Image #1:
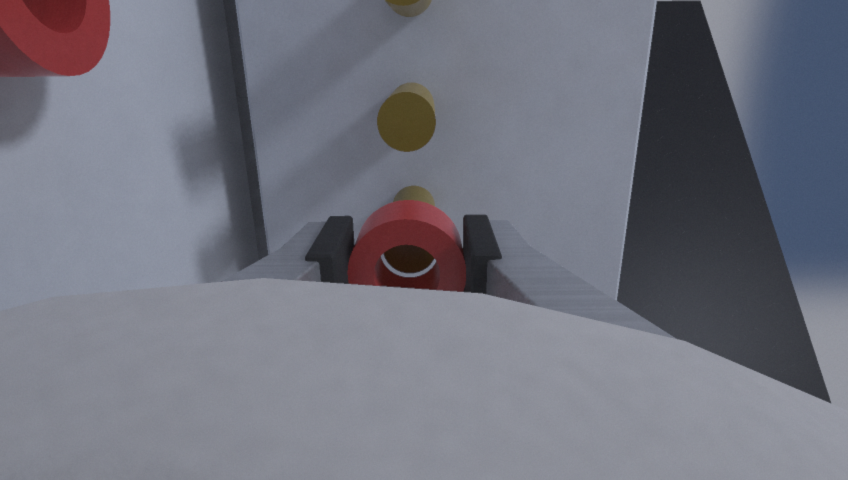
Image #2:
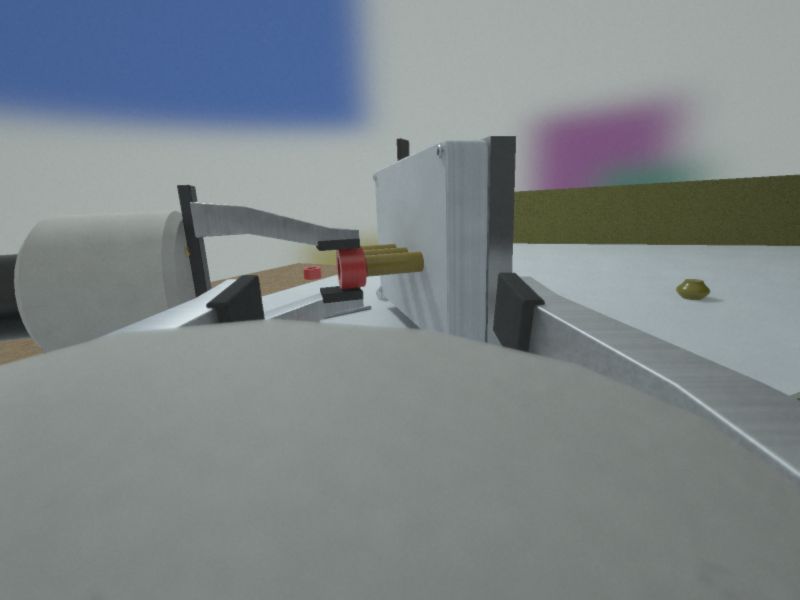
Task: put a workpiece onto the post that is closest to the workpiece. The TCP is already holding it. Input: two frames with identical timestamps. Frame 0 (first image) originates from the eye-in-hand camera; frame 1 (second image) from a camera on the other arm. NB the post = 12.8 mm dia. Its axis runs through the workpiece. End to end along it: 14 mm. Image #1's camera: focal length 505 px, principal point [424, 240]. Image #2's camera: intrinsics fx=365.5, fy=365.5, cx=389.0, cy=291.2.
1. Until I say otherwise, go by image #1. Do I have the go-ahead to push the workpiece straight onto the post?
Yes. It's lined up and straight, so slide it straight on.
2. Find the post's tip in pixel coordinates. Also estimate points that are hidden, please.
[409, 248]
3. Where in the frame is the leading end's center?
[409, 250]
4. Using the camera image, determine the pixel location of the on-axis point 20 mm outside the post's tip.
[406, 285]
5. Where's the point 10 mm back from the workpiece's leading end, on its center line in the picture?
[407, 267]
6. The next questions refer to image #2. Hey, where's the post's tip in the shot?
[365, 266]
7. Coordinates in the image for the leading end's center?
[362, 266]
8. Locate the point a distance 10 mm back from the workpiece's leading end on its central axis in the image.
[346, 268]
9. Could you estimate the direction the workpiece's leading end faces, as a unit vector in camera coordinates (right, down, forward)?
[0.97, -0.10, 0.24]
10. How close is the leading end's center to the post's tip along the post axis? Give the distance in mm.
1.6 mm
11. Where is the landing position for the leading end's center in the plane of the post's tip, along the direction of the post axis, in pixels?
[365, 266]
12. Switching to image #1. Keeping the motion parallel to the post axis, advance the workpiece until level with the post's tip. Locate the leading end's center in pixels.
[409, 247]
